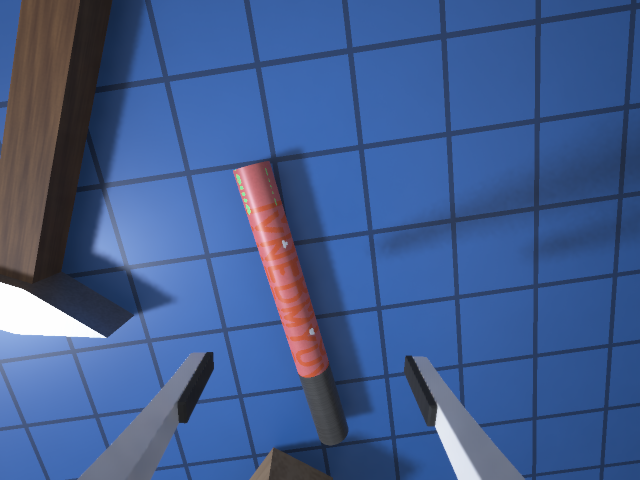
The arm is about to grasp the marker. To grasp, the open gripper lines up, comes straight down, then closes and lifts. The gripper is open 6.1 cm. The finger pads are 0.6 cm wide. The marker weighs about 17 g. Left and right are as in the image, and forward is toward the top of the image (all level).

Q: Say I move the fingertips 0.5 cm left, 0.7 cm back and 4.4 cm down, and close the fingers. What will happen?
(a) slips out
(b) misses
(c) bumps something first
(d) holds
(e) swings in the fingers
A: a

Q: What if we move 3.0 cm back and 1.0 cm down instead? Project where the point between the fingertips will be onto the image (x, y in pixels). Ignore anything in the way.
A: (310, 417)

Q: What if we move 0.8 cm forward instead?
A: (309, 339)
